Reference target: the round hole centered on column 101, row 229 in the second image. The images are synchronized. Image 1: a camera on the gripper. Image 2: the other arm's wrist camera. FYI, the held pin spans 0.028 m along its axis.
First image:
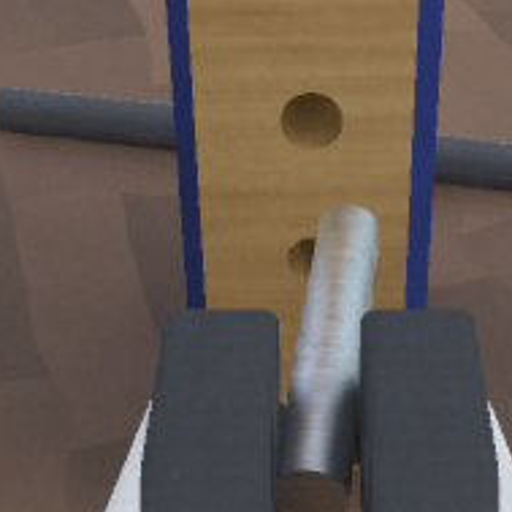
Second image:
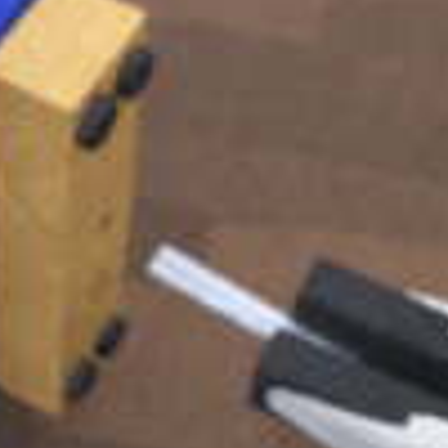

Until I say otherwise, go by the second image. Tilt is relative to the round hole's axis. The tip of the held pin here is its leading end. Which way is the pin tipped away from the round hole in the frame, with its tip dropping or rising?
rising
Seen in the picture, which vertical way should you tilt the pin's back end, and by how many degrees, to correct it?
Up, 4.9°
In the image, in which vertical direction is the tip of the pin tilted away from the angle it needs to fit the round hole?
Up
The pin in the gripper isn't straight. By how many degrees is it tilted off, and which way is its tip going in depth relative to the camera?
2.9°, tip away from the camera
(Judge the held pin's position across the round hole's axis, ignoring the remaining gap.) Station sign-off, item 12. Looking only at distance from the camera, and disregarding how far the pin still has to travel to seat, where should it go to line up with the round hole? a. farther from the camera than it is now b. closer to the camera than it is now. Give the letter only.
b
